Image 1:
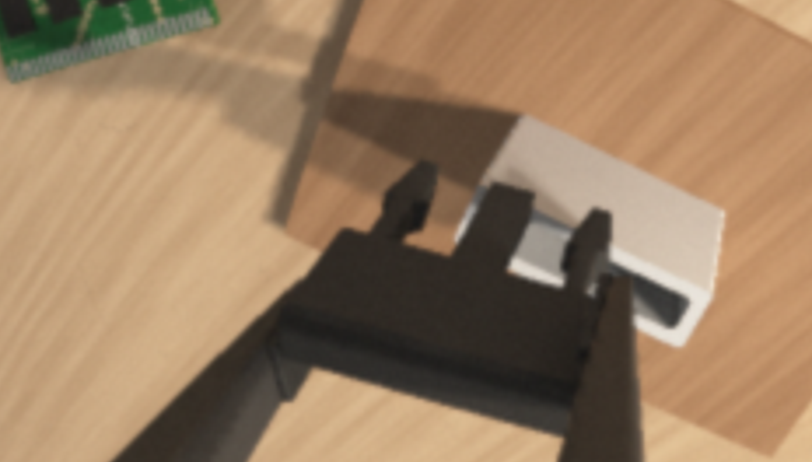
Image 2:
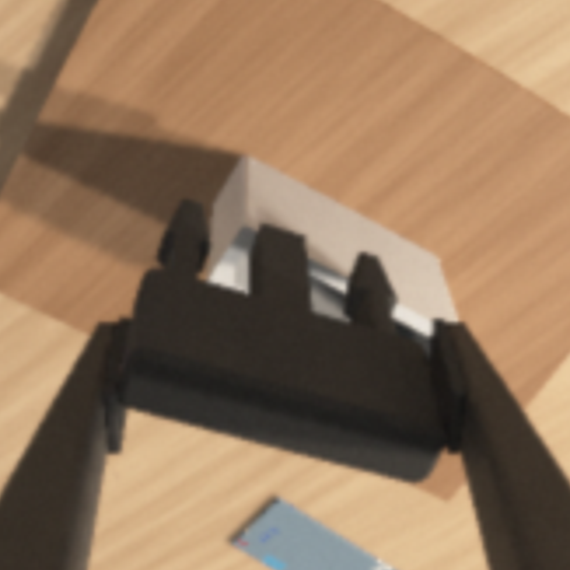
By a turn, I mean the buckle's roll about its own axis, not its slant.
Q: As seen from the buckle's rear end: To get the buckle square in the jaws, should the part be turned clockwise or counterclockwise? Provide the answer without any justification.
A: Counterclockwise
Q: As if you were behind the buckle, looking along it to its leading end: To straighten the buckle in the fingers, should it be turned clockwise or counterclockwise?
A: Counterclockwise
